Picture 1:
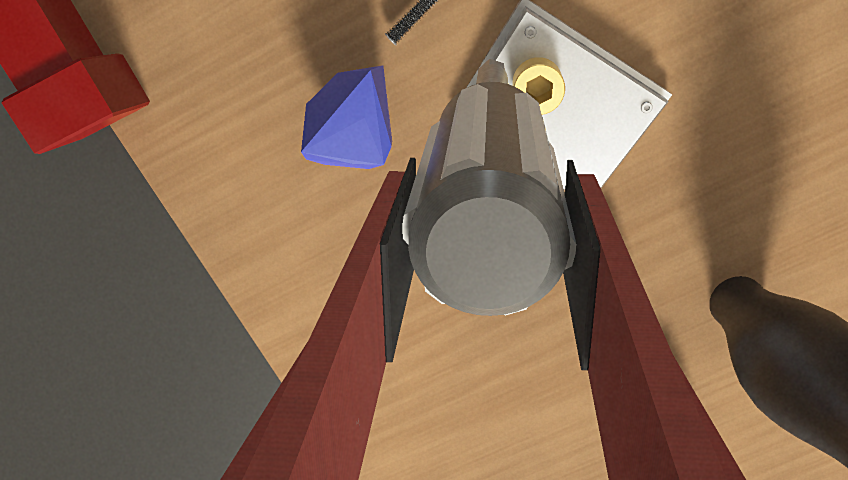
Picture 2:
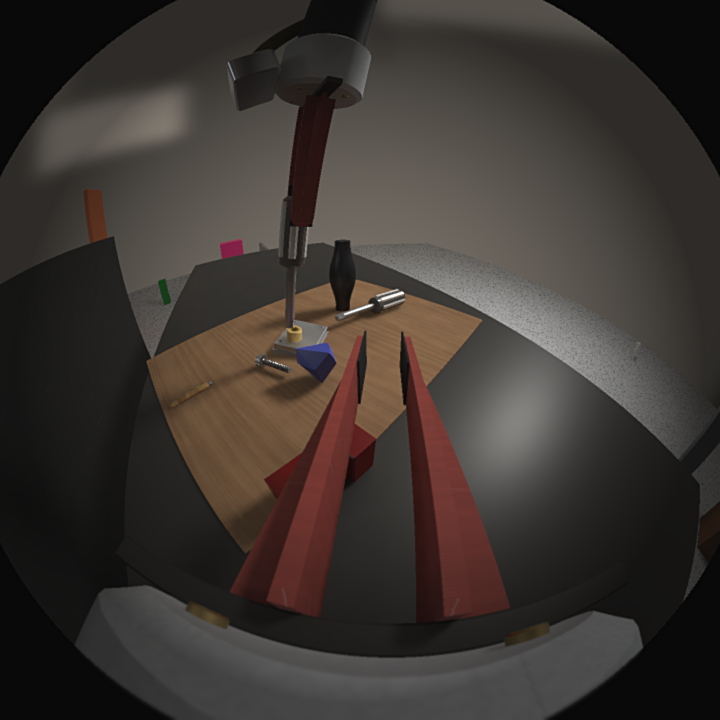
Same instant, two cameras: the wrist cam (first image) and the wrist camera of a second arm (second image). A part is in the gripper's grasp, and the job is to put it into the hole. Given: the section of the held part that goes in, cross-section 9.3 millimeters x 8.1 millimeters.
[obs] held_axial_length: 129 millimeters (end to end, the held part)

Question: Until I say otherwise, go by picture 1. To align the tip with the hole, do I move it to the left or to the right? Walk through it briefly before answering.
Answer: Tip at (492, 73), hole at (539, 90)
Gap along the axis ≈ 13.1 mm
Pushed straight in, it lands at (492, 64)
Its miss has a component of 47.9 px to the left
Scale that way ≈ 3.03 px/mm
Offset = 47.9 / 3.03 = 15.8 mm
Answer: Right

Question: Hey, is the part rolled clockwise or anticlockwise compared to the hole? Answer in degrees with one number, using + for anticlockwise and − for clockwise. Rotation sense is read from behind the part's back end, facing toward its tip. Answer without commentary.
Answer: 15

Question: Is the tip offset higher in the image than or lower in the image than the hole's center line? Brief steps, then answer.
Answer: Tip at (492, 73), hole at (539, 90)
Gap along the axis ≈ 13.1 mm
Pushed straight in, it lands at (492, 64)
Its miss has a component of 24.5 px toward the top of the picture
Scale that way ≈ 3.02 px/mm
Offset = 24.5 / 3.02 = 8.1 mm
Answer: Higher

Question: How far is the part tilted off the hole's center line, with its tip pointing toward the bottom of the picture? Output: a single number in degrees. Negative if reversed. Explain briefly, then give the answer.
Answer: Tip at (492, 73)
50 mm back along its center line: (491, 114)
If it were straight, that would be at (491, 114)
The difference has a component of 0.0 px toward the bottom of the picture
At about 3.94 px/mm, that's 0.0 / 3.94 = 0.0 mm
Its back end leans asin(0.0 / 50) = 0° that way
Answer: 0

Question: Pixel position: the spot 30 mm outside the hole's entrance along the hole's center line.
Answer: (544, 113)

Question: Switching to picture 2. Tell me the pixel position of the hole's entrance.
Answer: (294, 329)

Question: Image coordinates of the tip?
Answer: (289, 326)

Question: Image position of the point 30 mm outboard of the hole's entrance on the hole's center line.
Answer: (295, 305)

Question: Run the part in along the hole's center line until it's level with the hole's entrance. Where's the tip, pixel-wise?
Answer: (289, 337)
